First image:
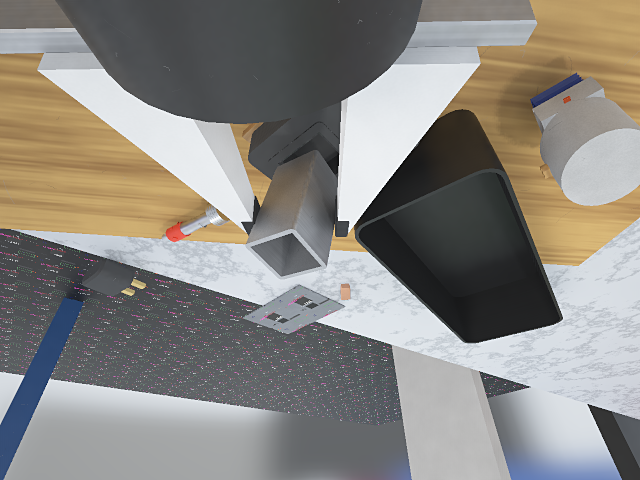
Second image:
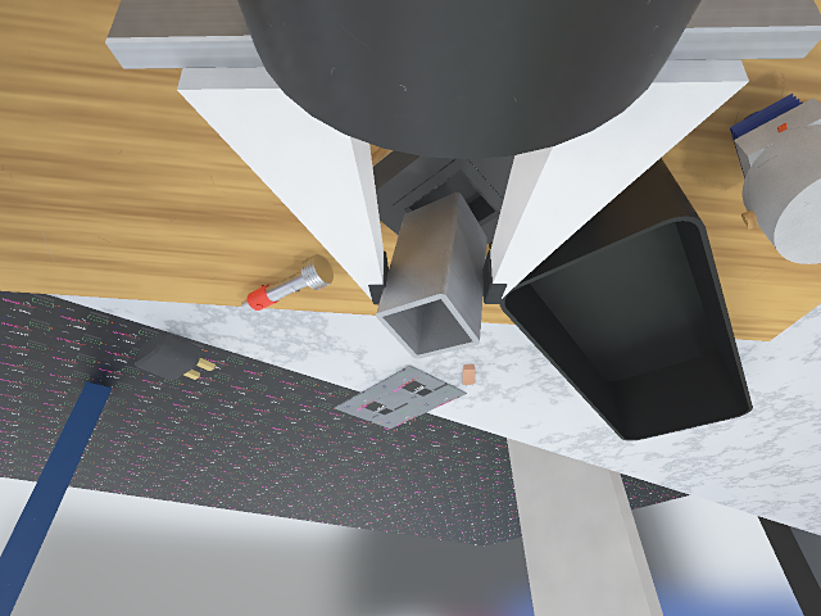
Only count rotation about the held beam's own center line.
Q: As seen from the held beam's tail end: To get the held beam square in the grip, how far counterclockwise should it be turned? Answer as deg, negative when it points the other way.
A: -31
